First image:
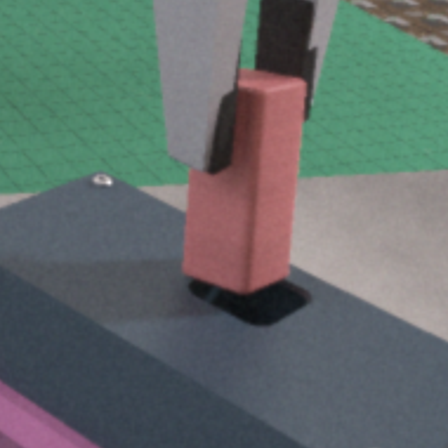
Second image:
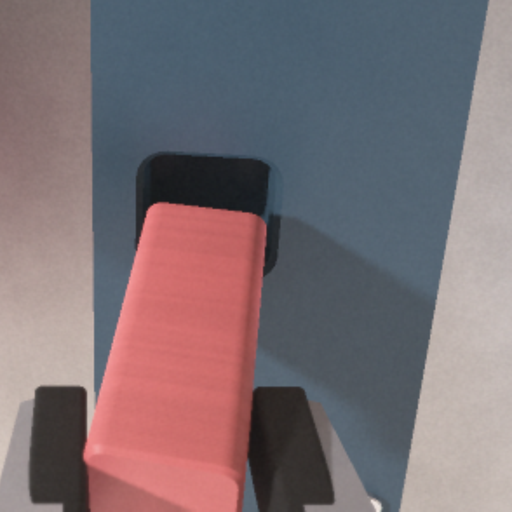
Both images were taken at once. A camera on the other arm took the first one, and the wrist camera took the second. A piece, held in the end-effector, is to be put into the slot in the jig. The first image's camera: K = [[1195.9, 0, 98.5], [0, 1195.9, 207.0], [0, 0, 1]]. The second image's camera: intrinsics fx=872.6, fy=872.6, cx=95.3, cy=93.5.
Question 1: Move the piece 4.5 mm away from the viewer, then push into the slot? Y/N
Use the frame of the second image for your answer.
No. That move goes the wrong way. Tilt the piece's back end 5° to the right and 9° toward the viewer, pivoting on its leading end. Shift the piece 4.5 mm toward the viewer. Then push it straight in.
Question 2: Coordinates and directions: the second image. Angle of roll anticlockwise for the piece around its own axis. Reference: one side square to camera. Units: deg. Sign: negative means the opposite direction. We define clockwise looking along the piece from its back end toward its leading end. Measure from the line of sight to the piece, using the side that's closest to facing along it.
5
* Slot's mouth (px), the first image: [250, 292]
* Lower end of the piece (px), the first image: [235, 275]
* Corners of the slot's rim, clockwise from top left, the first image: [185, 287], [240, 259], [314, 296], [260, 328]
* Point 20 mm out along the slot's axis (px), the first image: [266, 208]
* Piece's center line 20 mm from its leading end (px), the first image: [242, 184]
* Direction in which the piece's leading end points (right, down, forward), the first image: [-0.04, 0.95, 0.30]
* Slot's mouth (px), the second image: [207, 217]
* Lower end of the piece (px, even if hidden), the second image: [204, 250]
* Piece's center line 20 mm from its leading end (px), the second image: [187, 352]
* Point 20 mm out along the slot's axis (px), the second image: [203, 297]
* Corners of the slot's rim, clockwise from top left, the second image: [143, 155], [278, 163], [269, 277], [141, 267]
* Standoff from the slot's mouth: 2.0 mm
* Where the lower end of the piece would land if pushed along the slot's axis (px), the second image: [205, 242]
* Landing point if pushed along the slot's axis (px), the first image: [233, 283]
